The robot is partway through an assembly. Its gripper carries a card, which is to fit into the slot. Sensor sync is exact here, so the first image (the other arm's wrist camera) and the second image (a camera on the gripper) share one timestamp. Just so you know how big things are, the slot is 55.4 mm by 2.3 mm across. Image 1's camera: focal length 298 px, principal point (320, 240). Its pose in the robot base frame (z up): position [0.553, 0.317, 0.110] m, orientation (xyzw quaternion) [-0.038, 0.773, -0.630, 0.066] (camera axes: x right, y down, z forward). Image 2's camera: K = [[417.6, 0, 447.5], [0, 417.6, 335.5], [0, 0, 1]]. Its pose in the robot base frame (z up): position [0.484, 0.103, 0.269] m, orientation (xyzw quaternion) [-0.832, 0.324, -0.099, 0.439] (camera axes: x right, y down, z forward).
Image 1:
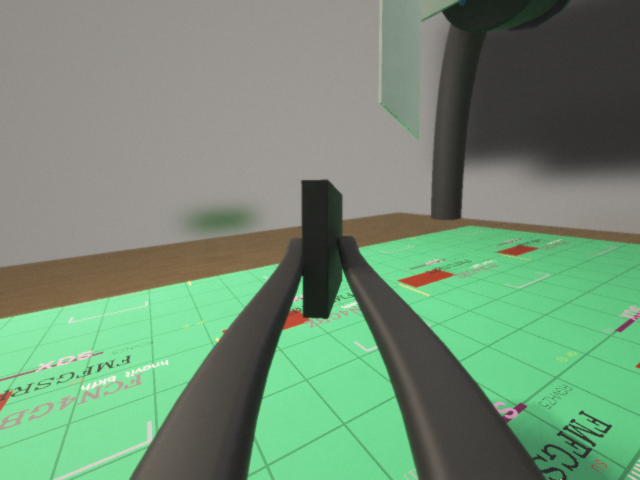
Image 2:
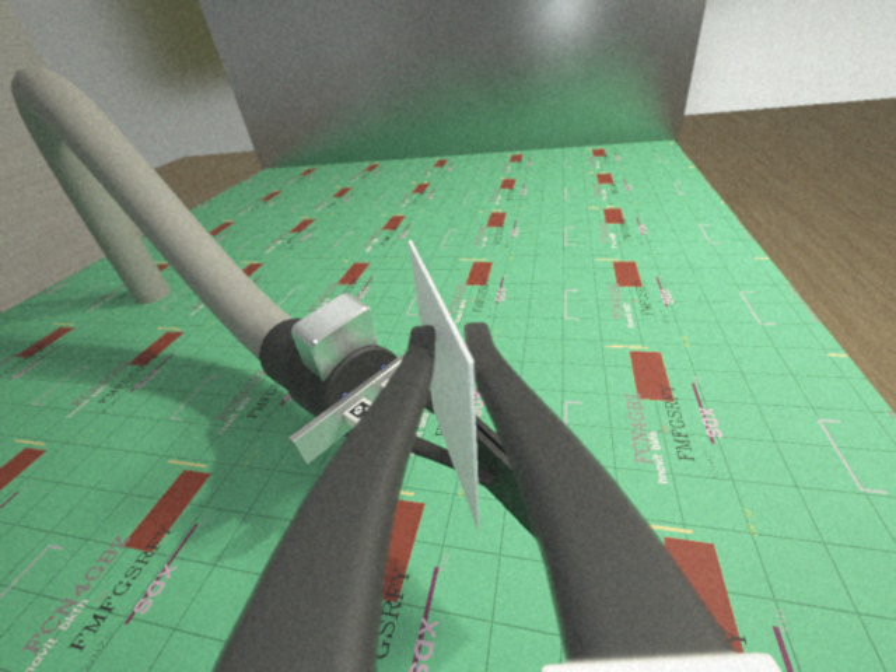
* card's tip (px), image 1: (402, 124)
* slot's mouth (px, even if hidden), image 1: (326, 189)
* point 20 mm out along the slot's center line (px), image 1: (326, 139)
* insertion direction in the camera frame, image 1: [0.01, 1.00, 0.07]
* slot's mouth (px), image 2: (503, 450)
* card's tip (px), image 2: (454, 464)
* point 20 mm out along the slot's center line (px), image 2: (505, 426)
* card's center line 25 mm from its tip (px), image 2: (450, 427)
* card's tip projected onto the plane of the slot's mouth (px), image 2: (456, 492)
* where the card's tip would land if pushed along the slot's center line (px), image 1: (401, 188)

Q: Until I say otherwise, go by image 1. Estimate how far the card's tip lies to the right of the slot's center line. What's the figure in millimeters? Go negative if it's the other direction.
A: 29.8

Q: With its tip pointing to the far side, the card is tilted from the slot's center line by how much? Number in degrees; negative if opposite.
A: 1

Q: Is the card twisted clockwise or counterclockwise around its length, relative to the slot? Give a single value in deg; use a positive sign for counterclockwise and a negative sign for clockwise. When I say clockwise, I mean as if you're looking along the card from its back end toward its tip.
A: -22

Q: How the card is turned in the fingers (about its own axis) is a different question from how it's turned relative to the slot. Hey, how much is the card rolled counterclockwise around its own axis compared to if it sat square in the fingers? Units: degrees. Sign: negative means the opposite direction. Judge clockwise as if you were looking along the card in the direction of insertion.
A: 16

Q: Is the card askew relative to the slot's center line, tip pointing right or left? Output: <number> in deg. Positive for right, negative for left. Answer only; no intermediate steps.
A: 0

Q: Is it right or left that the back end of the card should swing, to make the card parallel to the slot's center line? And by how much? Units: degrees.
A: 0°

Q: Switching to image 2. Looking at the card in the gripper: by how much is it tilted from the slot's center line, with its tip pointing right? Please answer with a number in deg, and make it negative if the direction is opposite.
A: 1
